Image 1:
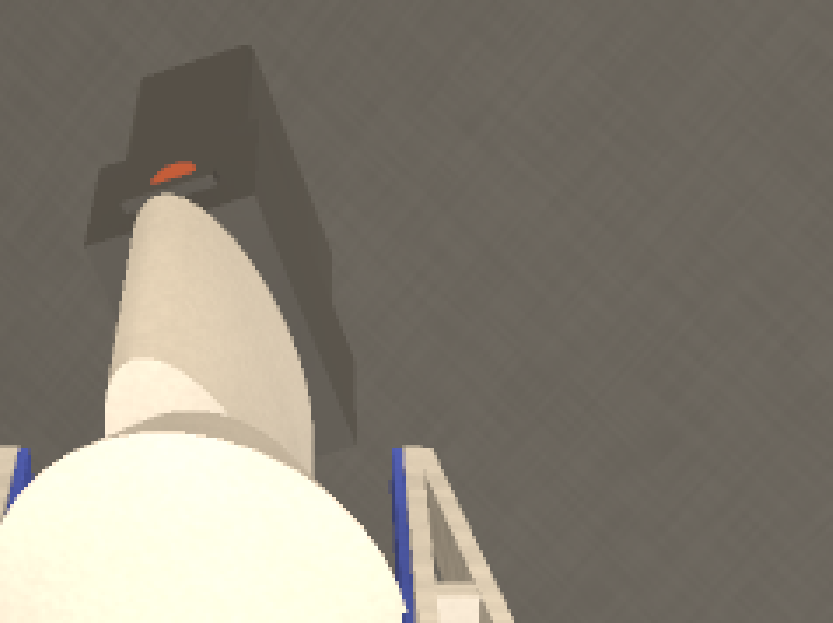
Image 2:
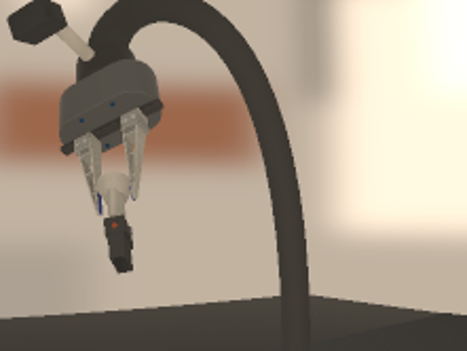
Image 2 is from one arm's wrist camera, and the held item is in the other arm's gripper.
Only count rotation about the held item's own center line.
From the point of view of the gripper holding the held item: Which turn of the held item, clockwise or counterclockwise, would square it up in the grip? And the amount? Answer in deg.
Clockwise, 19°

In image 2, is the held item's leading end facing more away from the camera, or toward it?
Toward

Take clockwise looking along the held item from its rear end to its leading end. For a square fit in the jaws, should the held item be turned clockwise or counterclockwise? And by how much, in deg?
Clockwise, 19°

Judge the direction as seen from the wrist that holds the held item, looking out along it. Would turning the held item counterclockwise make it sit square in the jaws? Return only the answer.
No
